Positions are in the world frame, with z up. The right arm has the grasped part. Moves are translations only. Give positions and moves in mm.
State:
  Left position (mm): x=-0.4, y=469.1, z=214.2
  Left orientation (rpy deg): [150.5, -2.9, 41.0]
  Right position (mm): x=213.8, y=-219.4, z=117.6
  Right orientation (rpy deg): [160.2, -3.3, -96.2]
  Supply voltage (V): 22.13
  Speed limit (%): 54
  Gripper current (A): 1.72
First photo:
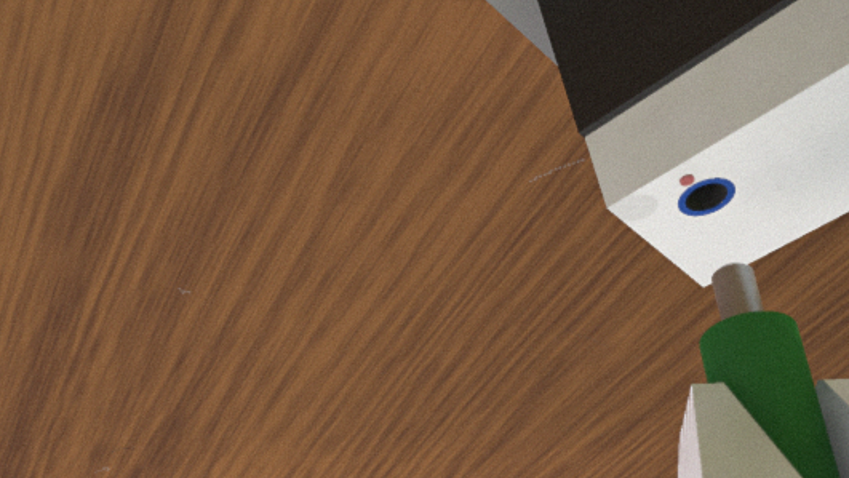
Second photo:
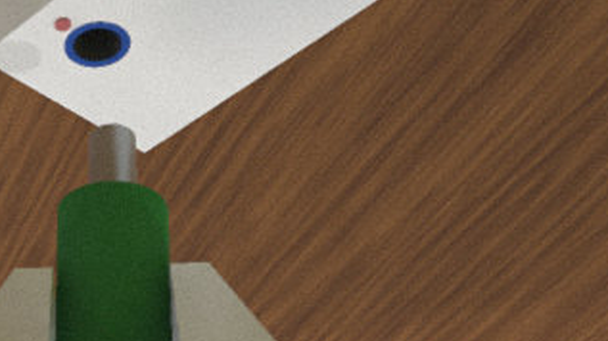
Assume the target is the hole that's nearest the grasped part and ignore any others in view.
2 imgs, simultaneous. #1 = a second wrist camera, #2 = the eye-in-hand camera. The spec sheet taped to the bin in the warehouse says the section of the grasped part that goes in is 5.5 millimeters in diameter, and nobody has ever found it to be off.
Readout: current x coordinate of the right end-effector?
213.8 mm

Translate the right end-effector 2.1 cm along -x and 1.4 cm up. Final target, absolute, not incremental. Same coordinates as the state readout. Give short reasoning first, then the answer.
Now at x=213.8, y=-219.4, z=117.6
Move by x=-21.0, y=0.0, z=14.0
x: 213.8 - 21.0 = 192.8
y: -219.4 + 0.0 = -219.4
z: 117.6 + 14.0 = 131.6
=> x=192.8, y=-219.4, z=131.6

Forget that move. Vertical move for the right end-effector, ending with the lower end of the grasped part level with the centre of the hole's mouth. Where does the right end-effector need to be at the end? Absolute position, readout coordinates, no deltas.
x=213.8, y=-219.4, z=105.9
